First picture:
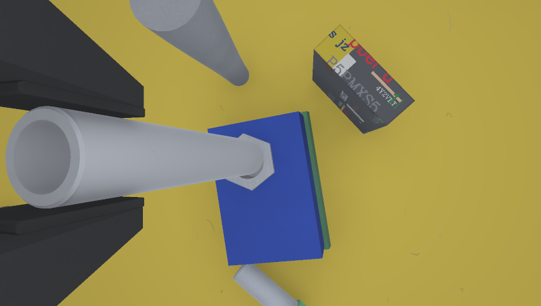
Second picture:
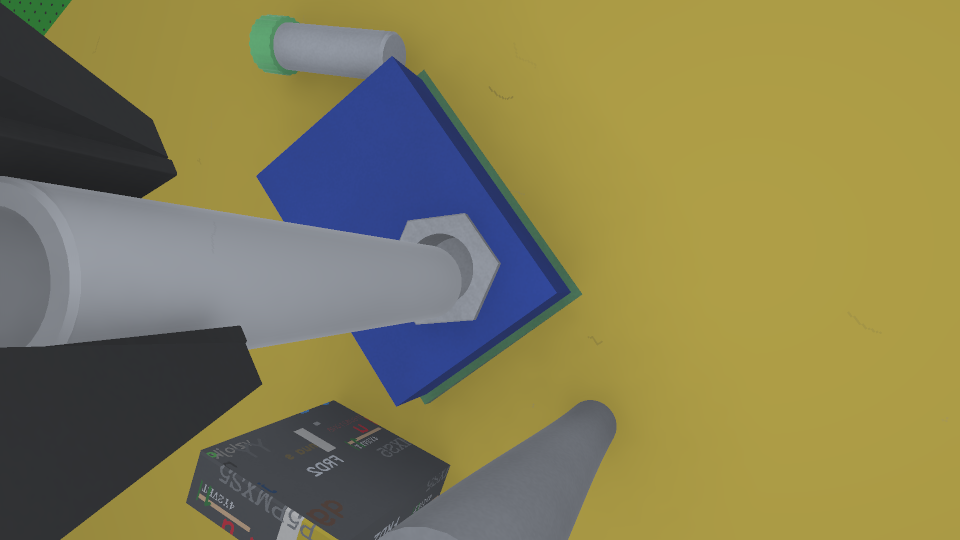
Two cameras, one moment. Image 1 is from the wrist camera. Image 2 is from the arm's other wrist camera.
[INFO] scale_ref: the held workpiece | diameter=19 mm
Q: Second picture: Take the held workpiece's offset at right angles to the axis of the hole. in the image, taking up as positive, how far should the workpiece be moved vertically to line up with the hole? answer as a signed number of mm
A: +3 mm
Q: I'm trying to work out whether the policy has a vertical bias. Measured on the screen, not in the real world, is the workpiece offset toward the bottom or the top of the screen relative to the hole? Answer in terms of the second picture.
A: Bottom
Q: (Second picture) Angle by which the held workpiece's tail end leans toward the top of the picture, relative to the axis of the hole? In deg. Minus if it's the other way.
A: 0
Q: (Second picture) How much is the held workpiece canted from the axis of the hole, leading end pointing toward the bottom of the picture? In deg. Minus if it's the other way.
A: 0
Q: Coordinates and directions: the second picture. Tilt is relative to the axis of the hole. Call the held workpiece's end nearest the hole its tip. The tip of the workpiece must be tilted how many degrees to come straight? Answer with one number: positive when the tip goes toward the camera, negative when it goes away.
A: +3°
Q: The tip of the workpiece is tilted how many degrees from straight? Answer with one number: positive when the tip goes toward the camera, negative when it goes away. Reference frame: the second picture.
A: -3°
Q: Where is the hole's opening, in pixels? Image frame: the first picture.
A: (247, 161)
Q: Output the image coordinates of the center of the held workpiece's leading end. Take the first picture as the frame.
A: (246, 157)
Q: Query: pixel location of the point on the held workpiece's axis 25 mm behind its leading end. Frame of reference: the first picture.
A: (228, 157)
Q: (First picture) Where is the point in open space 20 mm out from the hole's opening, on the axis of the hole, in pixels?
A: (235, 163)
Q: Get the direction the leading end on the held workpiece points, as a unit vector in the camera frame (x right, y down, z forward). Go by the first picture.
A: [0.26, 0.02, 0.96]
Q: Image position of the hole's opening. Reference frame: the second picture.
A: (439, 269)
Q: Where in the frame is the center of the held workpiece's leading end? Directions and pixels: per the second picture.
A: (426, 282)
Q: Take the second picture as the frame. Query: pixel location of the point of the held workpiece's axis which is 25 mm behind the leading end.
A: (386, 282)
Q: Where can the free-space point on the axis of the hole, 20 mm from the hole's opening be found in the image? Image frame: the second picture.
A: (408, 267)
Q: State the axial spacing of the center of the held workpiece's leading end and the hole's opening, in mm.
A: 7
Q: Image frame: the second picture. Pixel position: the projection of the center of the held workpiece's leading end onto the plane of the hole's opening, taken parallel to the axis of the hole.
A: (437, 282)
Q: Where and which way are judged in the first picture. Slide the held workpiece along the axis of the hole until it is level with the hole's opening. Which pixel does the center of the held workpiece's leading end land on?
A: (250, 156)
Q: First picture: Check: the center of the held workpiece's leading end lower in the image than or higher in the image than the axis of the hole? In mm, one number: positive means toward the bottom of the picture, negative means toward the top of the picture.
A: -3
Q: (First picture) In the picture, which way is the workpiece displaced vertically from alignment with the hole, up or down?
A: Up
